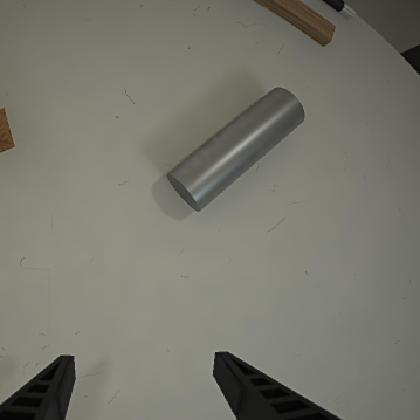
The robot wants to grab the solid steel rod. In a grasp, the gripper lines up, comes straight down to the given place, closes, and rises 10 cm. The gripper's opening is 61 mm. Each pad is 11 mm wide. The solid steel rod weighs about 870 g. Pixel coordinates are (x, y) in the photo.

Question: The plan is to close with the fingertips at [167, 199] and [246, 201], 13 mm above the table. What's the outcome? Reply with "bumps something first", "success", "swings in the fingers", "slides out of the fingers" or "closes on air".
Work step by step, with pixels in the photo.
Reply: Way in: clear.
The fingers overlap it by 22 mm from their tips.
They meet a corner or a slope.
That's too steep for friction to hold.
Answer: slides out of the fingers
